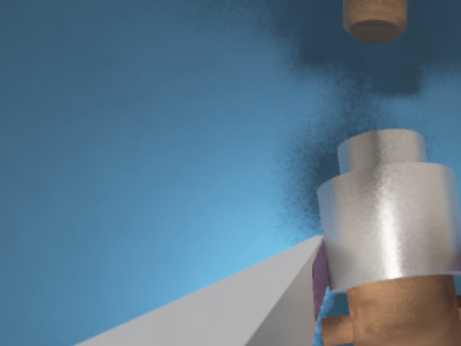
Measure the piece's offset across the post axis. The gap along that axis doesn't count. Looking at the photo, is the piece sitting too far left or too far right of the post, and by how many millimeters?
Too far right, 2.4 mm
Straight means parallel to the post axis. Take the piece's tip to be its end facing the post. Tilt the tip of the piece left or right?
Right
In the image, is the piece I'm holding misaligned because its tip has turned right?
No
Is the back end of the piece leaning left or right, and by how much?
Right, 8°
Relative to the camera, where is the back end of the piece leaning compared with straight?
Toward the camera
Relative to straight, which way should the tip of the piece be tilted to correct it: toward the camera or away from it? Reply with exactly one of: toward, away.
toward
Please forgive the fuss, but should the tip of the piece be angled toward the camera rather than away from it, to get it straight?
Yes
